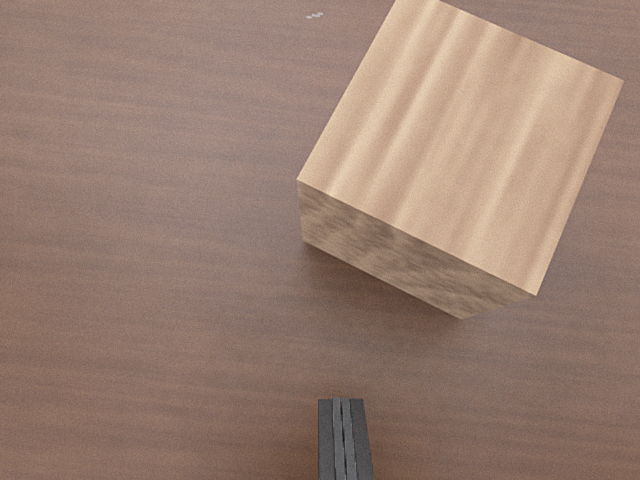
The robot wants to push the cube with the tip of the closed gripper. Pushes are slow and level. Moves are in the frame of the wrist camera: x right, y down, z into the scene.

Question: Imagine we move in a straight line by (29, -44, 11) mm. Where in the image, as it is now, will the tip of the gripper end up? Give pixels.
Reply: (458, 227)

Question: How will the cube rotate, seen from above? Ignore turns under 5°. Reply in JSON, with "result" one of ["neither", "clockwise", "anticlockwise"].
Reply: {"result": "anticlockwise"}
